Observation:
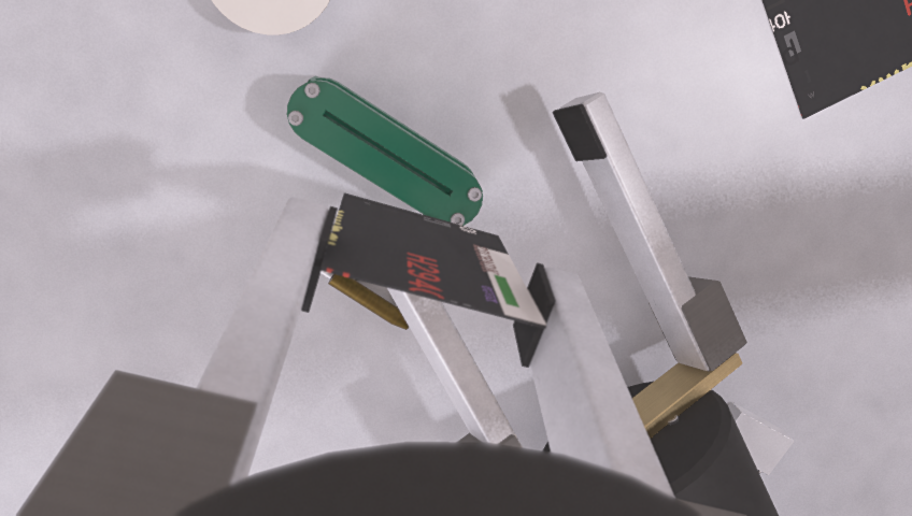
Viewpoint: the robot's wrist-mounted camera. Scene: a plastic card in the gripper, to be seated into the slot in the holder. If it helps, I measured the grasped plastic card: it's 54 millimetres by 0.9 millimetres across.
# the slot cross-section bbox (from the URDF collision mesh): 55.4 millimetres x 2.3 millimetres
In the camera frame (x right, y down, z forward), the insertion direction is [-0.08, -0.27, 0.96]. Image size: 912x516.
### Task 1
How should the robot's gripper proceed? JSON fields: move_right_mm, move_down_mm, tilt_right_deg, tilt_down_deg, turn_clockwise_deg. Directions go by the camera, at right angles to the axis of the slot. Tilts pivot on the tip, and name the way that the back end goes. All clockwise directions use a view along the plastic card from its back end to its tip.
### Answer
{"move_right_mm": -10.8, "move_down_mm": -16.0, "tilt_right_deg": 0, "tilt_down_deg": 0, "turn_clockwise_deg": 17}
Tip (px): (422,215)
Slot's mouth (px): (389,154)
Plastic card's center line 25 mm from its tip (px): (425,233)
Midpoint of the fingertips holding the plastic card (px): (428,268)
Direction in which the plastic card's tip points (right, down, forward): [-0.08, -0.27, 0.96]
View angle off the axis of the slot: 8°
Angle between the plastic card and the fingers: 8°
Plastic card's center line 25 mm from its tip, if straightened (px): (425,233)
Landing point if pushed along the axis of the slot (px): (418,196)
